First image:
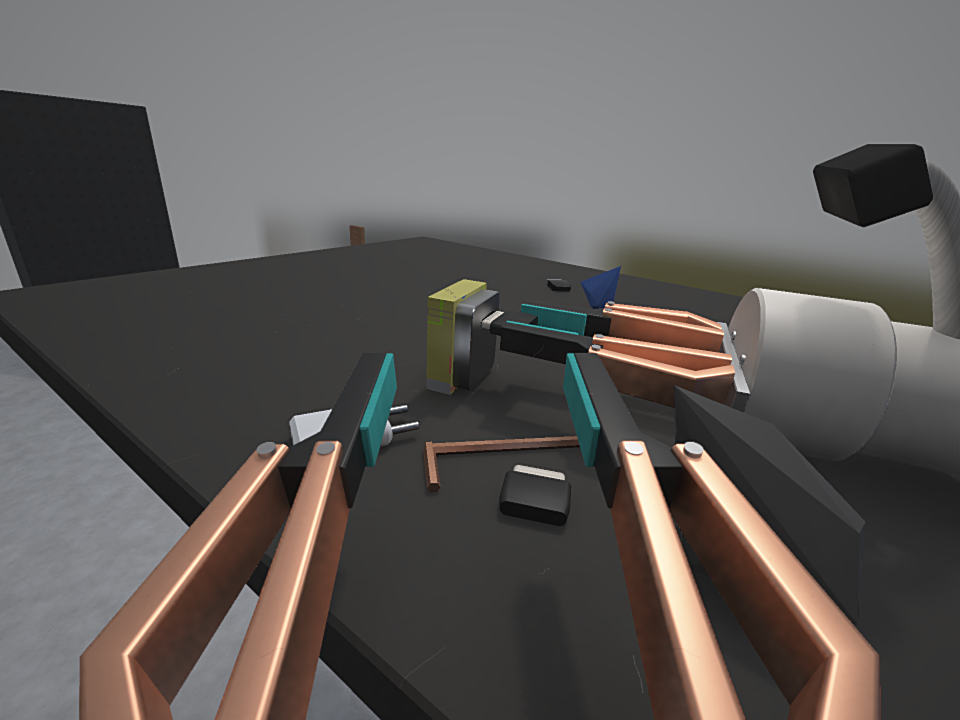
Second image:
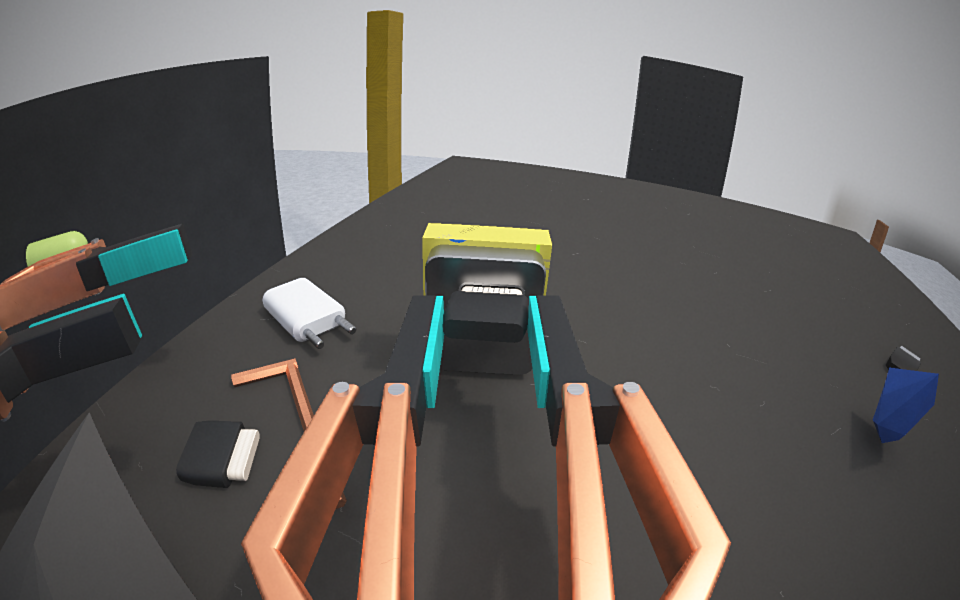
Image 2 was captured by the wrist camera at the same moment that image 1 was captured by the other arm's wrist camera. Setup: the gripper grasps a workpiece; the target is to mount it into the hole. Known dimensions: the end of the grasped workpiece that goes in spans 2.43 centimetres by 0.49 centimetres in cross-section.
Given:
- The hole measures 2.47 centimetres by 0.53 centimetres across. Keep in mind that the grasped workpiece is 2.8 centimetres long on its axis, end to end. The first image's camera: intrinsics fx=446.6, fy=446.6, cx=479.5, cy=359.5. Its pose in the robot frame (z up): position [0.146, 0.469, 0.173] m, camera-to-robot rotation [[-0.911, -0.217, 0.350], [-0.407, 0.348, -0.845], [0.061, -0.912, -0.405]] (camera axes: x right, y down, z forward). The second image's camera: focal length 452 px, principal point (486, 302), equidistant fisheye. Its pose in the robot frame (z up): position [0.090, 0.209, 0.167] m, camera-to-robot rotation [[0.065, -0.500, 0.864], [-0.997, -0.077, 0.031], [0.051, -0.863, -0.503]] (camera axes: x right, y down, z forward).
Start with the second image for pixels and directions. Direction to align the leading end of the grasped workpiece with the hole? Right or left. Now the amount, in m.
0.0000 m
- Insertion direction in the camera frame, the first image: [-0.92, -0.20, 0.32]
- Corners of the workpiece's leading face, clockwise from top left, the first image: (481, 321), (497, 310), (497, 316), (481, 328)
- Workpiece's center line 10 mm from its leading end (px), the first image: (503, 322)
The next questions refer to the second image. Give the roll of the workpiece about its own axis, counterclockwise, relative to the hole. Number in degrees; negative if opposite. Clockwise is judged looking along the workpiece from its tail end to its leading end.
3
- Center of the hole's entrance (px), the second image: (491, 291)
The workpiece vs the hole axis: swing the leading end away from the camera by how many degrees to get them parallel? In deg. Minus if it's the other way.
0
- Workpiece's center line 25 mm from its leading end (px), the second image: (483, 326)
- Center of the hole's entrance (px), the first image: (487, 318)
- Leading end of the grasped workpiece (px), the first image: (489, 319)
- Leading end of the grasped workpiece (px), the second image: (491, 292)
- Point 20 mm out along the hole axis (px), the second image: (490, 318)
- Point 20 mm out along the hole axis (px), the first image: (517, 324)
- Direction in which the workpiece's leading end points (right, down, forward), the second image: [0.12, -0.49, 0.86]
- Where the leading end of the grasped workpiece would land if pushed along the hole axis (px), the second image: (491, 291)
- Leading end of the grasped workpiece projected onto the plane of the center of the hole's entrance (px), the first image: (487, 318)
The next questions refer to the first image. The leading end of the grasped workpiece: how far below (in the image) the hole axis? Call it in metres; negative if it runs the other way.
-0.0001
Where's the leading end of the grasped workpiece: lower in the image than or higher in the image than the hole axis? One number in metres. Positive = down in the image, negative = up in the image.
-0.0001
